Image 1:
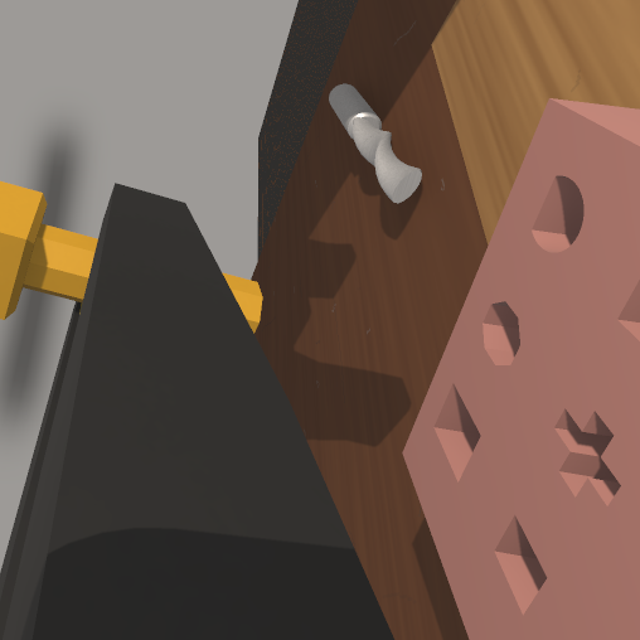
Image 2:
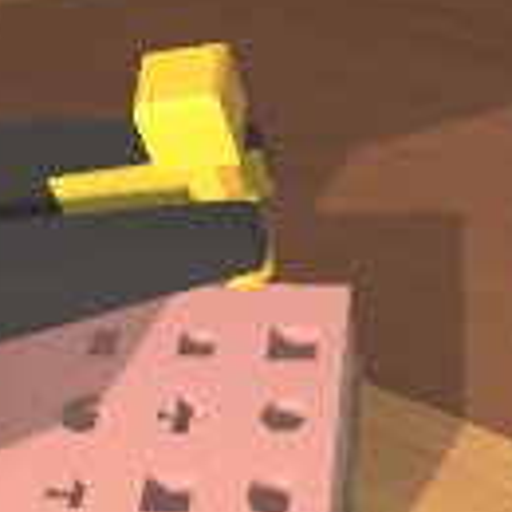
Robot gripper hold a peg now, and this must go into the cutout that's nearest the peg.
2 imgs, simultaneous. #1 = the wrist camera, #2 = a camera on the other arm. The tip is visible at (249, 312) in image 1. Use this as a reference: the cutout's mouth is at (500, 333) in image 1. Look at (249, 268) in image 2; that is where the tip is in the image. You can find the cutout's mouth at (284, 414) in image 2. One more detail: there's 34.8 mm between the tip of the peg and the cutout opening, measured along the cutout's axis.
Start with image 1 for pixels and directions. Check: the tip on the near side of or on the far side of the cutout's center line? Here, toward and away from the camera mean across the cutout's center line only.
Near side
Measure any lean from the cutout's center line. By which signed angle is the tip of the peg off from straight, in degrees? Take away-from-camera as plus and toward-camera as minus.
+12.2°
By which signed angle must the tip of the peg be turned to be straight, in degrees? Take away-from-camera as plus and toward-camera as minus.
-12.2°
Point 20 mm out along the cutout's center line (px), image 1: (353, 311)
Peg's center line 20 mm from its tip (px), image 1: (110, 276)
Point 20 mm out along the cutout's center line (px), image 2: (275, 336)
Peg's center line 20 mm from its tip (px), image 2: (220, 189)
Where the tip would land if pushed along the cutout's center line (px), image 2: (267, 412)
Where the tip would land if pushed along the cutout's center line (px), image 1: (509, 352)
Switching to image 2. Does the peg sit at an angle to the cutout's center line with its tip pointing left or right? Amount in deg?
Right, 8.3 degrees
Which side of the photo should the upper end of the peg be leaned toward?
The right.
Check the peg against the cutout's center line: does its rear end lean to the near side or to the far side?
Near side
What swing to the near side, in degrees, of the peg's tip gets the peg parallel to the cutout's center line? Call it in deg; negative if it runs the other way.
10.7
